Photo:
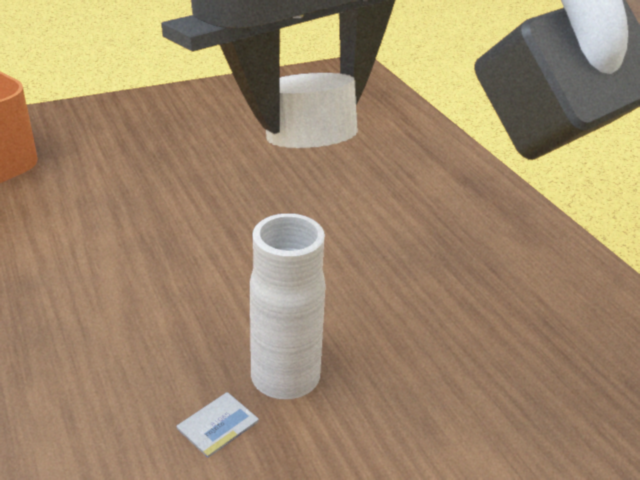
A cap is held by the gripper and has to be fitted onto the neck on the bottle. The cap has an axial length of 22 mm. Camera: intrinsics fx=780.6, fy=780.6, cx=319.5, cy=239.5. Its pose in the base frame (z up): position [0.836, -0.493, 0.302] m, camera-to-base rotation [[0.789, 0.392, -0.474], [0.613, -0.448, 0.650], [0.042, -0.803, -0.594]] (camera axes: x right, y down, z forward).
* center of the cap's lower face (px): (312, 134)
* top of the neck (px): (288, 233)
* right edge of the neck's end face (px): (323, 234)
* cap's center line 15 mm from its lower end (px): (309, 100)
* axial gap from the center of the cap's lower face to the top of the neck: 48.0 mm
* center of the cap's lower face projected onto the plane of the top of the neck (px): (308, 225)
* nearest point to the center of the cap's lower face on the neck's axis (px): (290, 141)
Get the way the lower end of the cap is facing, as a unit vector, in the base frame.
[0.24, -0.11, -0.97]
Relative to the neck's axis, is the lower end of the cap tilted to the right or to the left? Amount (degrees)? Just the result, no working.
7° right
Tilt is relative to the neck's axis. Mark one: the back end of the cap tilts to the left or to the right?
left
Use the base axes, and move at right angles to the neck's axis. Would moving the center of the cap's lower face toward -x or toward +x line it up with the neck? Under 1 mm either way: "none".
-x
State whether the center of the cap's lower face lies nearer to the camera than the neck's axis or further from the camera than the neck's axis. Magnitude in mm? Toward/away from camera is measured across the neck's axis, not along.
6.4 mm further
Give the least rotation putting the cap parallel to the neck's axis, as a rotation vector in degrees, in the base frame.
[6, 14, 0]
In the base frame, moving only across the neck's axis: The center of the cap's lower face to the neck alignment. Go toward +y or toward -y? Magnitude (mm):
10.5 mm -y
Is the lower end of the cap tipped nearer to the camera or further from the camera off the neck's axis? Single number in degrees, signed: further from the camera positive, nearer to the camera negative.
-14
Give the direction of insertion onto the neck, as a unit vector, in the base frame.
[0.00, 0.00, -1.00]
